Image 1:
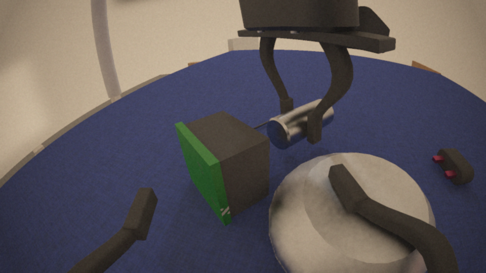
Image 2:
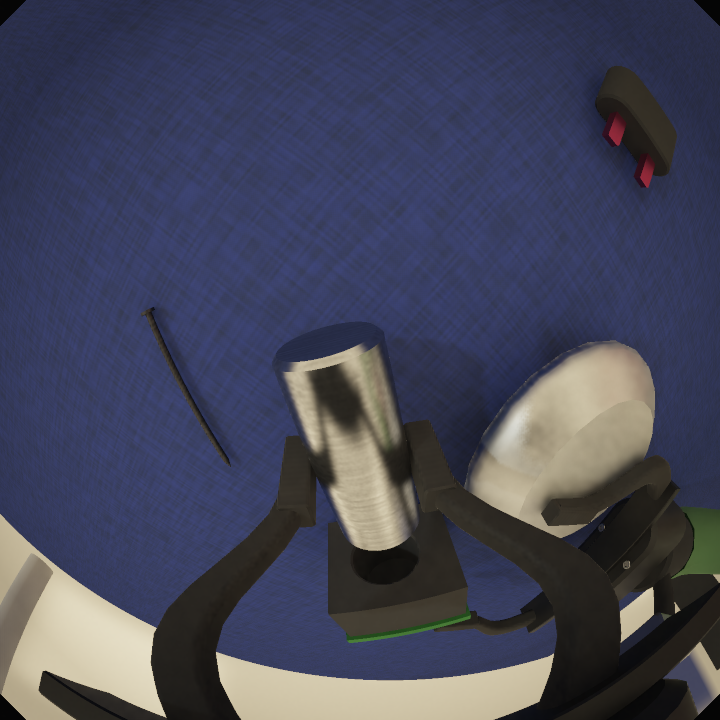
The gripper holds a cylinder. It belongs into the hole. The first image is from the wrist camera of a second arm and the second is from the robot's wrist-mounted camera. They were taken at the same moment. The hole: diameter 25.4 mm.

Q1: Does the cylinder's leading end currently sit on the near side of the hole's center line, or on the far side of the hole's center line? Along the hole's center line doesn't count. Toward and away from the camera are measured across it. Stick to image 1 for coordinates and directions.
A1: near side

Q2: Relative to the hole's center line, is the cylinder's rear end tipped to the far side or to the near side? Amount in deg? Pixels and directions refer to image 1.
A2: 0°

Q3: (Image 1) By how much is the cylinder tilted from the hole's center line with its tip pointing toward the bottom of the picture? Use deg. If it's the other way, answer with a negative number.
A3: 0
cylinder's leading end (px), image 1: (276, 134)
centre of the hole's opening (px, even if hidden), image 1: (244, 151)
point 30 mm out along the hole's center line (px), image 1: (277, 135)
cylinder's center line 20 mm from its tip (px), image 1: (295, 125)
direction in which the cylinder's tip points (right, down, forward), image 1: [-0.82, 0.35, -0.45]
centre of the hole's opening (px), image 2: (385, 554)
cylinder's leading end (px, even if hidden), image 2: (380, 520)
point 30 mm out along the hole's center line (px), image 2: (368, 507)
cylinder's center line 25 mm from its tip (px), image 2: (362, 463)
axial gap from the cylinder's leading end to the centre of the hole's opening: 26.5 mm
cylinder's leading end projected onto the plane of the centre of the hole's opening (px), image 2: (394, 560)
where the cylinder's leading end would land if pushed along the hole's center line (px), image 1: (246, 149)
